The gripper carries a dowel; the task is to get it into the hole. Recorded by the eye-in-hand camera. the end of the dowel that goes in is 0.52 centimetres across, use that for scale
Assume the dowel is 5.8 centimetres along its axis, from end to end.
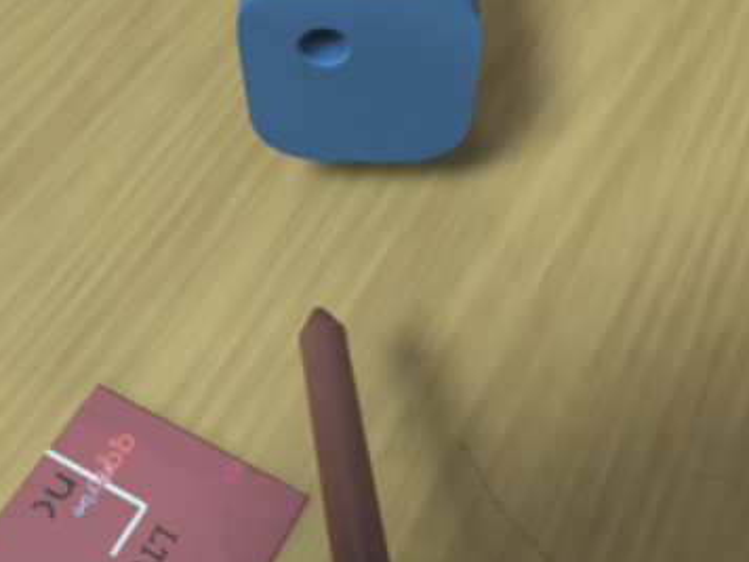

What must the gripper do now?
Swing the dowel's tail end 10 degrees left and 7 degrees farther from the camera, pivoting on its tip. Move the dowel 0.10 cm left and 0.83 cm closer to the camera. Then push it straight in.

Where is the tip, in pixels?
(318, 310)

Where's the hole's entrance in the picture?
(323, 47)

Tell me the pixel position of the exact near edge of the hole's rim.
(324, 30)

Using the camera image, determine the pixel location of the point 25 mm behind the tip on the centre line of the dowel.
(355, 529)

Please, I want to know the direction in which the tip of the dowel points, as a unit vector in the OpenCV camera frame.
[-0.19, -0.73, 0.65]

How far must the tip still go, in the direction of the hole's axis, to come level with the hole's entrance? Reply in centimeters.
3.16 cm

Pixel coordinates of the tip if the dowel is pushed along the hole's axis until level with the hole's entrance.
(329, 93)
